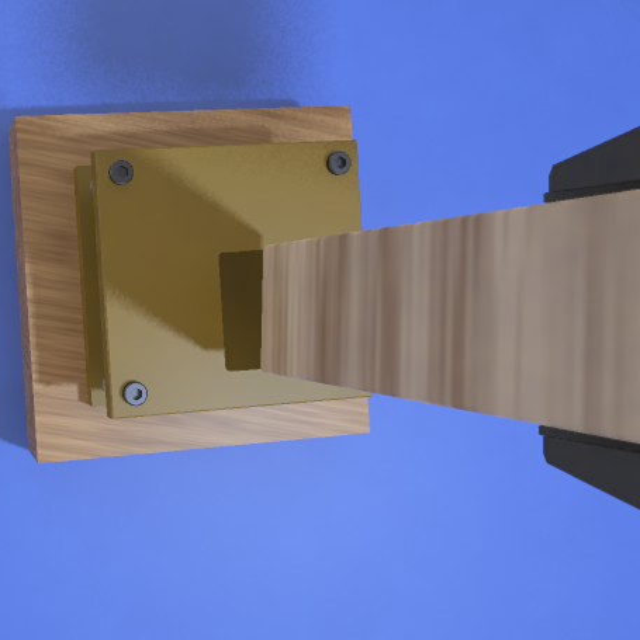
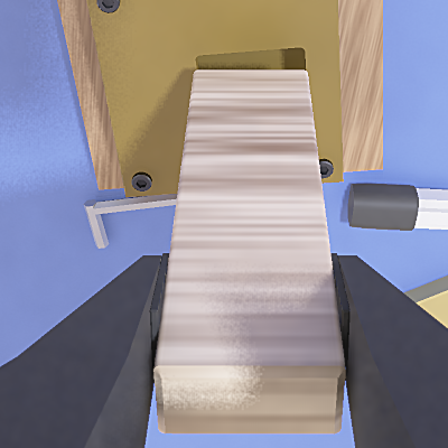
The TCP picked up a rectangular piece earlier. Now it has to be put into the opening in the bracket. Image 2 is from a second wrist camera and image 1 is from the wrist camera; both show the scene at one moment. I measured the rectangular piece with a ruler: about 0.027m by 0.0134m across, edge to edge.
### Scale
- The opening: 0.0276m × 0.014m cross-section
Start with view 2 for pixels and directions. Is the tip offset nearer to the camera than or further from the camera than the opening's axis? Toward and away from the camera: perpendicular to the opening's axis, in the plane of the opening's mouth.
Nearer
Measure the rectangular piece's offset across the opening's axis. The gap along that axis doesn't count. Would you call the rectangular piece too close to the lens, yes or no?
Yes
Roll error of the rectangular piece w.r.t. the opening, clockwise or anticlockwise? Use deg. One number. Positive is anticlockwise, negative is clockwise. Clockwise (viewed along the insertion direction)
-5
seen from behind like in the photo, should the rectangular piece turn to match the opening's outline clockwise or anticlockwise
anticlockwise
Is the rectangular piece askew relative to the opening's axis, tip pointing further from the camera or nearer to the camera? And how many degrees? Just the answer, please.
Further, 2 degrees
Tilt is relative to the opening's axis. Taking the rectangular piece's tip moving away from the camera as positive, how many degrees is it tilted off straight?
2°
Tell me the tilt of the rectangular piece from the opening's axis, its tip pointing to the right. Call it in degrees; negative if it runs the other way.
0
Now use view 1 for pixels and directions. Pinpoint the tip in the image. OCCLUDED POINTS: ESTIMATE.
(288, 309)
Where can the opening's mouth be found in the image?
(250, 310)
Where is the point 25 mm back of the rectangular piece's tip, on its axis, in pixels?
(353, 310)
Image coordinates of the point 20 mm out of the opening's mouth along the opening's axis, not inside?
(288, 311)
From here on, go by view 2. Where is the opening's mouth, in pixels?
(252, 76)
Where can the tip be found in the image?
(250, 94)
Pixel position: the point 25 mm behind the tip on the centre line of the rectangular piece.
(250, 142)
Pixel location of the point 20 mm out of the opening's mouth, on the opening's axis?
(252, 114)
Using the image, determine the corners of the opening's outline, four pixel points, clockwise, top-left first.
(195, 55), (304, 47), (307, 97), (201, 105)
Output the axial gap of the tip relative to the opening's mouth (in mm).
14.4 mm
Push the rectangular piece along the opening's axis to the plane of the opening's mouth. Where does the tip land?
(250, 67)
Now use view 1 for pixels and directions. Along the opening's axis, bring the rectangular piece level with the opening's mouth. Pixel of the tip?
(261, 308)
